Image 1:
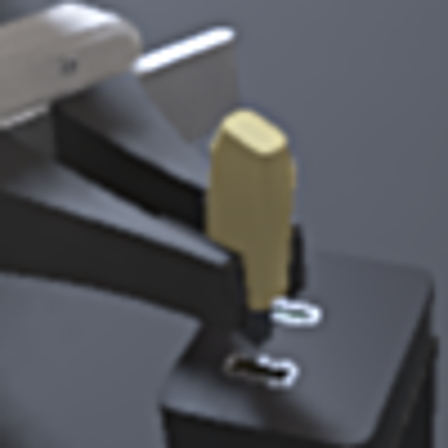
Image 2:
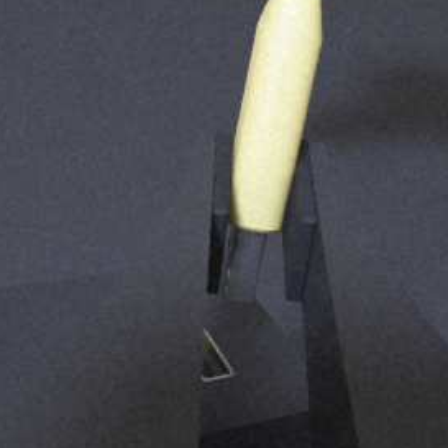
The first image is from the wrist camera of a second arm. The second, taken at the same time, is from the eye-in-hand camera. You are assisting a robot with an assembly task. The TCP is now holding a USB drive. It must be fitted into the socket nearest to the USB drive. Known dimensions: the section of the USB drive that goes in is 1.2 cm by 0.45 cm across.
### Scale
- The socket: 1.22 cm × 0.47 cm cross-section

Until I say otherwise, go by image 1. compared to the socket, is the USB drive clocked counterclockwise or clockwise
clockwise
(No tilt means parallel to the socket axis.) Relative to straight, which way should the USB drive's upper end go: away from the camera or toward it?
Its upper end should go away from the camera.
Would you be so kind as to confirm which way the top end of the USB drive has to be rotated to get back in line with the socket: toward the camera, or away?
Away
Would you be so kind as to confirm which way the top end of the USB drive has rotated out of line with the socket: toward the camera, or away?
Toward
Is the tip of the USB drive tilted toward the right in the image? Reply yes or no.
no
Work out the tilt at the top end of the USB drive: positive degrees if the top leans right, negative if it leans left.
+4.8°
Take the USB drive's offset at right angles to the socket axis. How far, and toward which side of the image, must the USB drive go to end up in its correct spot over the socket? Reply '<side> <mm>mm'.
right 2.7mm
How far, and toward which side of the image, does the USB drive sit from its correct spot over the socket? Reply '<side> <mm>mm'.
left 2.7mm
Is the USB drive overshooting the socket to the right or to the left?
left
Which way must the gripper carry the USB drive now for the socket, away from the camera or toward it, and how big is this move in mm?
Away from the camera, 2.5 mm.
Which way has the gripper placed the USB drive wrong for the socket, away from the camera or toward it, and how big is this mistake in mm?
Toward the camera, 2.5 mm.
